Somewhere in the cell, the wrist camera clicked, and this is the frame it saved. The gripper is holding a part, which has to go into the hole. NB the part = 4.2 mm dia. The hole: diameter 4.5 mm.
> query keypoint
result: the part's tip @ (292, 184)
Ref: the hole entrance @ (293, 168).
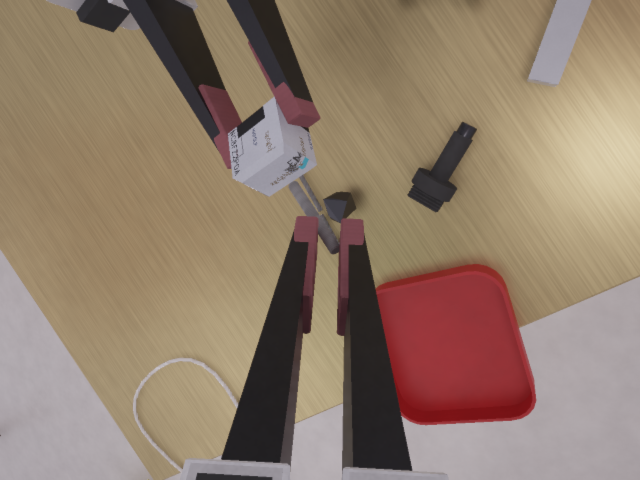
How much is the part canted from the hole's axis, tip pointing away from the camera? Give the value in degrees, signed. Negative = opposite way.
+8
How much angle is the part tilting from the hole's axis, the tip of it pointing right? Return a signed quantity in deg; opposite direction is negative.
-17
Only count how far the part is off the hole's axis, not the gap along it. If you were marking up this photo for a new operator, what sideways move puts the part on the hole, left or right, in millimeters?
Right, 1 mm
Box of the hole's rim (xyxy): [287, 165, 298, 172]
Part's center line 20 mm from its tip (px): (316, 220)
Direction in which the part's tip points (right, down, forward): [-0.45, -0.71, 0.53]
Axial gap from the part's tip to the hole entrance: 0.008 m
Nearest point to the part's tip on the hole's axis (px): (296, 184)
